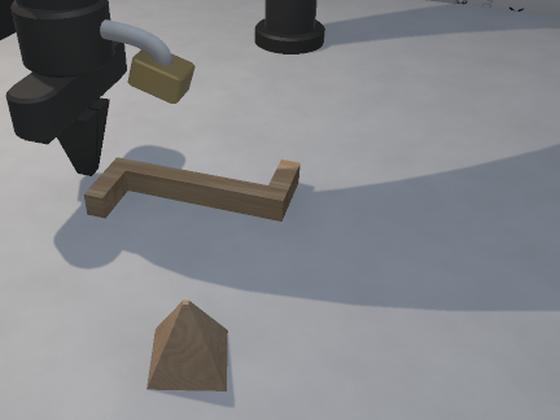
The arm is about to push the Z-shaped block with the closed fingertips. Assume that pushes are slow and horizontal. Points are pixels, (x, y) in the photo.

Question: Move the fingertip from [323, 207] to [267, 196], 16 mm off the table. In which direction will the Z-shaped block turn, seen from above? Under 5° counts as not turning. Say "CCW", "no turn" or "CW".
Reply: no turn
